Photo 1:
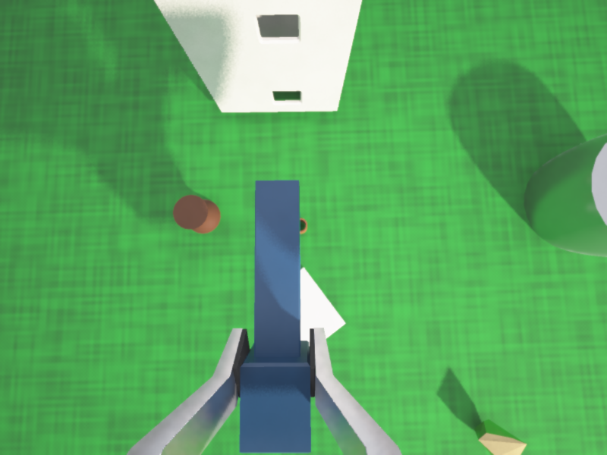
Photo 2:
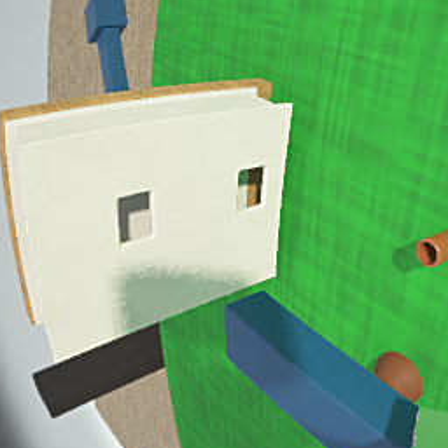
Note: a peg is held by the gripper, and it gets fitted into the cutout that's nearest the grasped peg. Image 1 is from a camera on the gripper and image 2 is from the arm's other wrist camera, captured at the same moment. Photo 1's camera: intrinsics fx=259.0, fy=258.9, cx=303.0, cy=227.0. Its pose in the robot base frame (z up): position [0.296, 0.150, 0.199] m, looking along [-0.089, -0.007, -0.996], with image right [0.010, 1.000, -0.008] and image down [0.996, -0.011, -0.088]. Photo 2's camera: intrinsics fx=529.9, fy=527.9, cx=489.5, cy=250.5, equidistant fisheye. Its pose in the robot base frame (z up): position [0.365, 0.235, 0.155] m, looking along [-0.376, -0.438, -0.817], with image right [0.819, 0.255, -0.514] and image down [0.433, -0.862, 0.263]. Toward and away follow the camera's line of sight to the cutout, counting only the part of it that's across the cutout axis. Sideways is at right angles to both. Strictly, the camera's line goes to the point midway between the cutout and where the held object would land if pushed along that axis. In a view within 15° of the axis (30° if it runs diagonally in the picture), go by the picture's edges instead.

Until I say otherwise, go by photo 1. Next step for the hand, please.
It's lined up and straight, so guide it straight in.
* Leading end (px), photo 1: [278, 184]
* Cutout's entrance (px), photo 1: [278, 30]
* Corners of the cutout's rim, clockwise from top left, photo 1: [255, 16], [298, 16], [299, 41], [260, 42]
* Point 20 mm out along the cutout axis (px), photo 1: [278, 69]
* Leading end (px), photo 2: [244, 324]
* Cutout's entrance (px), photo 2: [136, 219]
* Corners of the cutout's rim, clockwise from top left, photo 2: [118, 199], [152, 191], [153, 237], [121, 246]
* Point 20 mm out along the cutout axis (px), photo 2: [158, 241]
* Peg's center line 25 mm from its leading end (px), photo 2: [301, 372]
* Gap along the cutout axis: 75 mm
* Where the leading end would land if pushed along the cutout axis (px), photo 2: [136, 219]
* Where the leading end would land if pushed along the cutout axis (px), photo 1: [278, 30]
